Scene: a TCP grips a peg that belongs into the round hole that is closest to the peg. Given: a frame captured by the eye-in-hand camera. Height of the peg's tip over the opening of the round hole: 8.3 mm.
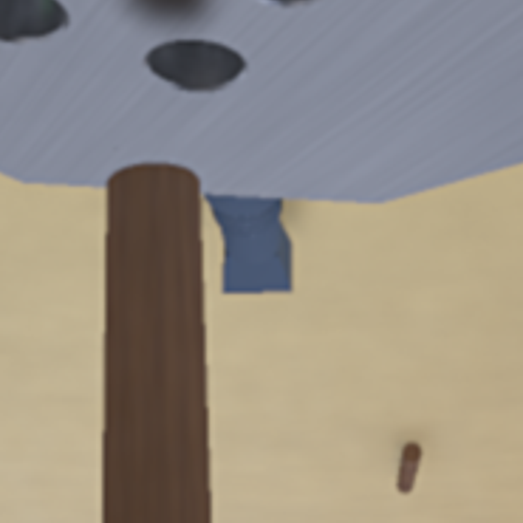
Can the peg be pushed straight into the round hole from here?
Not yet. Swing the peg's back end 4.3° left and 3.3° to the far side, pivoting on its tip. Shift the peg 3 mm right and 4 mm to the near side. Then guide it straight in.
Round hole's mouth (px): (195, 66)
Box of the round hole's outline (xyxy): [146, 41, 244, 90]
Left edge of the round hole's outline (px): (146, 63)
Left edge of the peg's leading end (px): (106, 184)
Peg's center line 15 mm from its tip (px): (155, 374)
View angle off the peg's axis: 62.6°
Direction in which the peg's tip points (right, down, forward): [-0.08, -0.86, 0.50]
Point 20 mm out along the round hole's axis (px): (180, 316)
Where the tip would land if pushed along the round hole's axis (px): (160, 90)
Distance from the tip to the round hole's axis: 5 mm
